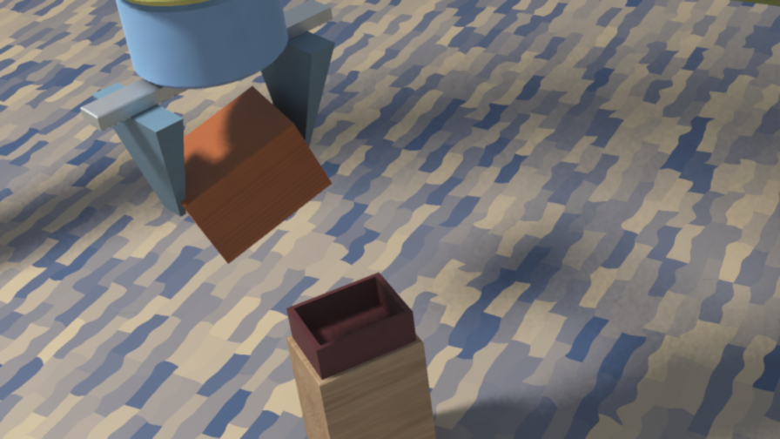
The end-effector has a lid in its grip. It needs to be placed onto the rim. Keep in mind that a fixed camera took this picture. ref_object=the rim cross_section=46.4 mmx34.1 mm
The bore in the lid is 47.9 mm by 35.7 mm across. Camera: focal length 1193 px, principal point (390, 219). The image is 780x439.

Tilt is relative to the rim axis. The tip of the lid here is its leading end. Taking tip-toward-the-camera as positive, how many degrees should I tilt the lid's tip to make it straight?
6.4 degrees

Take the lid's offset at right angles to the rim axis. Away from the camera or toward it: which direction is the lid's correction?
Away from the camera.

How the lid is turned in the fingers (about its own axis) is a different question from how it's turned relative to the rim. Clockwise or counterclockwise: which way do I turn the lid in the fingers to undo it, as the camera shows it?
counterclockwise

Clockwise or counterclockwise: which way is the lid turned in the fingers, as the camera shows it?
clockwise

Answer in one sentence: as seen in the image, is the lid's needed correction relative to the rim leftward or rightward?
Its needed correction is rightward.

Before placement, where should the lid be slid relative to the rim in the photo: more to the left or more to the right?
It should be slid more to the right.

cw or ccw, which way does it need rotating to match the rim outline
cw

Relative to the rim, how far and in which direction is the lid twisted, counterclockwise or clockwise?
It's twisted 3.0° counterclockwise.

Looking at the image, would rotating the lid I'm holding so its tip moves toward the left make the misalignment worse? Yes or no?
No

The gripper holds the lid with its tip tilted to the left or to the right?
The tip is tilted to the right.

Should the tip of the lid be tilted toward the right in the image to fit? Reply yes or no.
no
